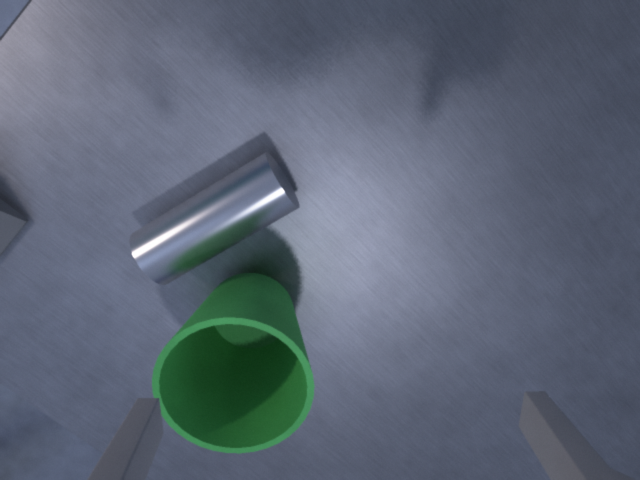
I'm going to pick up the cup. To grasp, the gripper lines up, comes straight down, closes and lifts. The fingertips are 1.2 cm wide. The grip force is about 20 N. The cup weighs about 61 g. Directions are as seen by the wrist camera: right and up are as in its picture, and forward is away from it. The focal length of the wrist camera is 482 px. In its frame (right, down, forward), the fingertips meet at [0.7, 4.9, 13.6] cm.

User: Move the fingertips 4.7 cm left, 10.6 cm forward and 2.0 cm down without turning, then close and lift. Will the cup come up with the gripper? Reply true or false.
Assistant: true

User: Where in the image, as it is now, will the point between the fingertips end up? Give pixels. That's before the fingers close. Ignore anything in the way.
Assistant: [240, 376]

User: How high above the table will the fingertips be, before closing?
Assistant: 7.5 cm

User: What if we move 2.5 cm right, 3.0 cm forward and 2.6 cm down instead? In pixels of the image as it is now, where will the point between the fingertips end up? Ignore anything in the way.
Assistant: [411, 458]

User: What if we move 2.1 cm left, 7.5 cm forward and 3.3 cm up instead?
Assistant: [287, 275]
